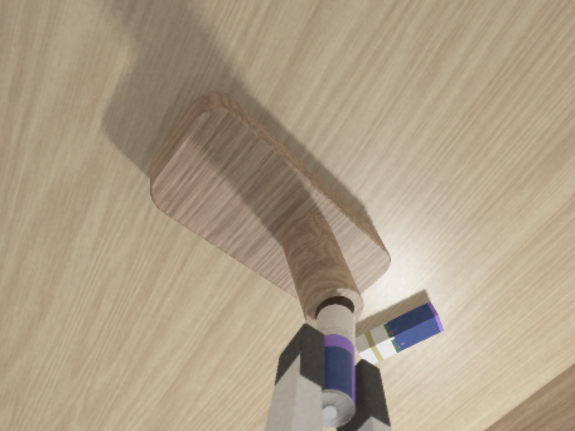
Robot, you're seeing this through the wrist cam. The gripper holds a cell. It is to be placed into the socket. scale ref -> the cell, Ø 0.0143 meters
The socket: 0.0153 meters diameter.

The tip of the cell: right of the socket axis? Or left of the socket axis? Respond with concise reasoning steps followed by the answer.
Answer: Leading end at (335, 321), socket at (334, 311)
Gap along the axis ≈ 3.5 mm
Pushed straight in, it lands at (333, 314)
Its miss has a component of 2.1 px left
Scale that way ≈ 2.68 px/mm
Offset = 2.1 / 2.68 = 0.8 mm
So: left

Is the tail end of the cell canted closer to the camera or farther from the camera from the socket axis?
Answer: closer

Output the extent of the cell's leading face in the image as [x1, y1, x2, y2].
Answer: [316, 304, 355, 337]

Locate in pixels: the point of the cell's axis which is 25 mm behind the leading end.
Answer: (333, 359)

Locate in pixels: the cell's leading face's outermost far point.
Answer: (340, 337)

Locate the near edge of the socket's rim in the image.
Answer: (329, 297)

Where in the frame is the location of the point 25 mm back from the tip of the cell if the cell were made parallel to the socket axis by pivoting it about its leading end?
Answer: (354, 371)

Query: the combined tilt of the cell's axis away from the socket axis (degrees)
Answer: 21
